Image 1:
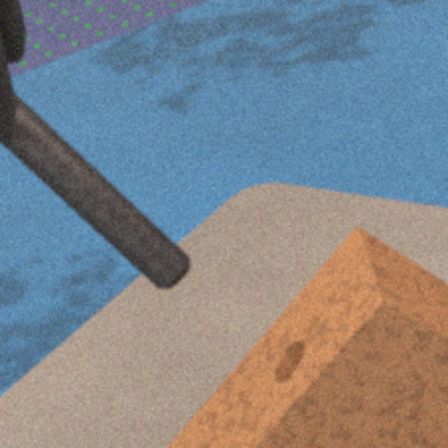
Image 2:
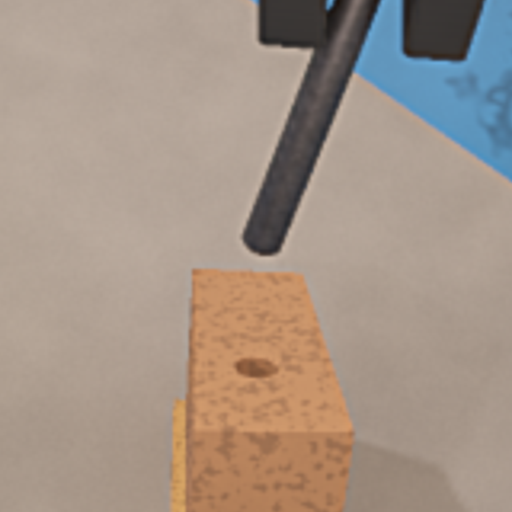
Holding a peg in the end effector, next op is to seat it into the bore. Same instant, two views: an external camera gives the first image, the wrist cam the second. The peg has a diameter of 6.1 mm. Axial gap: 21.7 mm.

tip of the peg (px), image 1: (179, 278)
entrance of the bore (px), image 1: (288, 361)
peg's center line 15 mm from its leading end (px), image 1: (98, 202)
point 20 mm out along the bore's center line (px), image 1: (174, 295)
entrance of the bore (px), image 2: (256, 366)
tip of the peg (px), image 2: (259, 248)
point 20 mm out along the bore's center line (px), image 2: (266, 251)
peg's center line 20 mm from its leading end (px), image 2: (307, 128)
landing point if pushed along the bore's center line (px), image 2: (248, 376)
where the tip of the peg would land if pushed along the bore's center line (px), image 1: (304, 350)
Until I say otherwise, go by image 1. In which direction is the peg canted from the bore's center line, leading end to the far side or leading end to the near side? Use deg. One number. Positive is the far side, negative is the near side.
-11
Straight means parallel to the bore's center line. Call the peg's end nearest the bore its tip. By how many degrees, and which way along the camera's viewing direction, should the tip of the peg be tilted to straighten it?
11° away from the camera
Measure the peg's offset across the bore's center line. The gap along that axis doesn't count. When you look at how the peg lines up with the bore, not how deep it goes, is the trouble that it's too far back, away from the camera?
No
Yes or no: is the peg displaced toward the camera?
Yes
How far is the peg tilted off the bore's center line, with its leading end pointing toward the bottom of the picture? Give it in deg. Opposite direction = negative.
13
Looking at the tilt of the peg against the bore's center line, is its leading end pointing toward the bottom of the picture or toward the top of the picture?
down
